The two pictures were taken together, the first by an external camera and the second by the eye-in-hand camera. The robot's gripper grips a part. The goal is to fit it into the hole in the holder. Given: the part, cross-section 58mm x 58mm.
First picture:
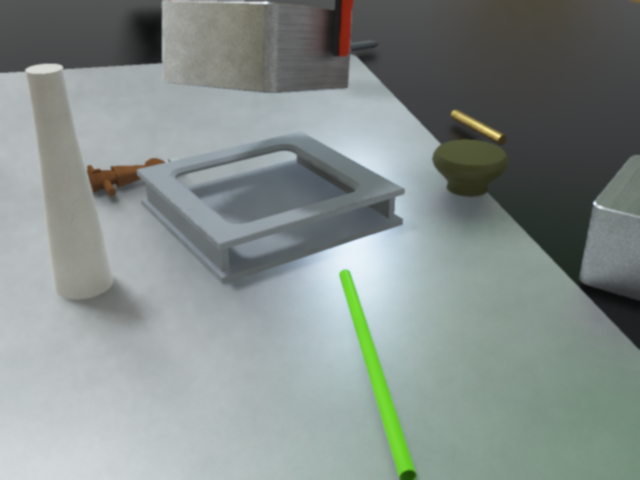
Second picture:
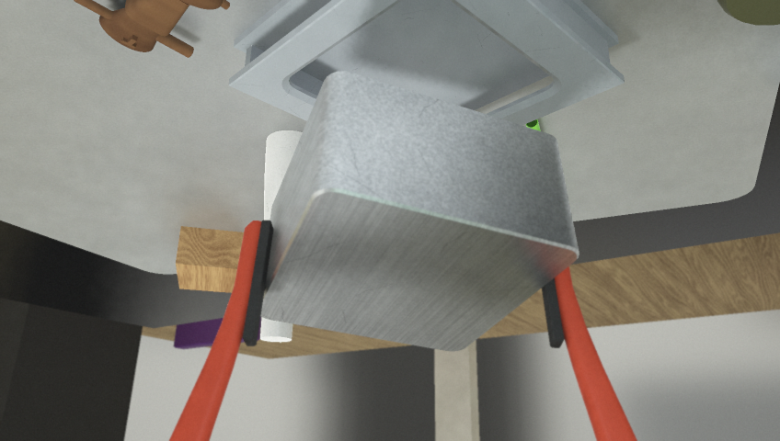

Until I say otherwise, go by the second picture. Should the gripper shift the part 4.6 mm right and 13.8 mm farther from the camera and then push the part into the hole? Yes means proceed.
No. Swing the part's rear end 14° farther from the camera, pivoting on its leading end. Roll it 23° clockwise, as seen from its rear end. Then make that move, and slide it straight in.
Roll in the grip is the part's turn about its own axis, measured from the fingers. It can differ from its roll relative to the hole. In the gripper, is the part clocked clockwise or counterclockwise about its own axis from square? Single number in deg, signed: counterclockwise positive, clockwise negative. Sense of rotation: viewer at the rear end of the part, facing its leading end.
-23
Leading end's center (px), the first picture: (257, 85)
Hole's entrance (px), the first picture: (263, 179)
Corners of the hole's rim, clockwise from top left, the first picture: (170, 171), (287, 143), (361, 187), (233, 224)
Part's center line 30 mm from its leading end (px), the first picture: (259, 11)
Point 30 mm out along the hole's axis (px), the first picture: (260, 112)
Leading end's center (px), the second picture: (404, 178)
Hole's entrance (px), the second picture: (421, 87)
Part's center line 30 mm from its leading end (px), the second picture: (404, 280)
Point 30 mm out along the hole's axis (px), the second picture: (421, 177)
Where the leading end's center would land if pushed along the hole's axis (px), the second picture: (405, 59)
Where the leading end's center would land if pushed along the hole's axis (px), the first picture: (261, 166)
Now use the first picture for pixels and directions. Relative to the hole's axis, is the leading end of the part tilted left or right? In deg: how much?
Left, 4°
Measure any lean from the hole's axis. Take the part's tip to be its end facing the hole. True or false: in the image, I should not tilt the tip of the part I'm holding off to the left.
True
